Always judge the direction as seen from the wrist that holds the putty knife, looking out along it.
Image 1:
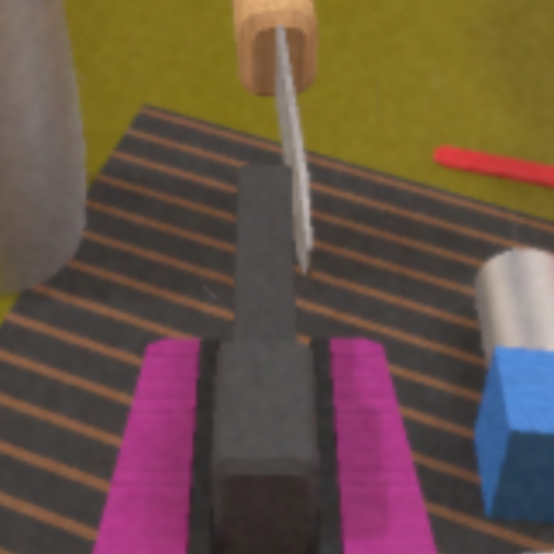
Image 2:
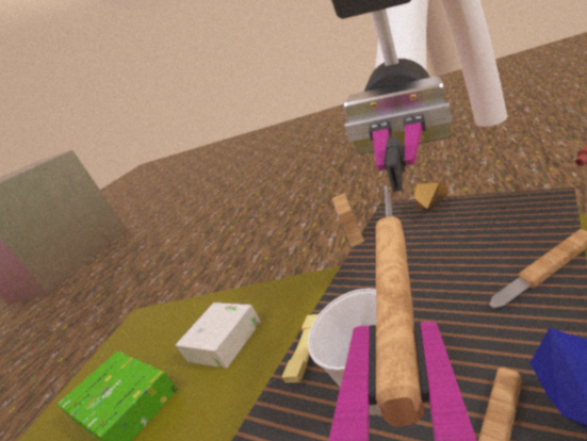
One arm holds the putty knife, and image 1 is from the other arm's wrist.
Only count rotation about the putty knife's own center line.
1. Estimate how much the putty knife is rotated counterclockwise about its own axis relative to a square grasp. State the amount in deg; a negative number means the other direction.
+10
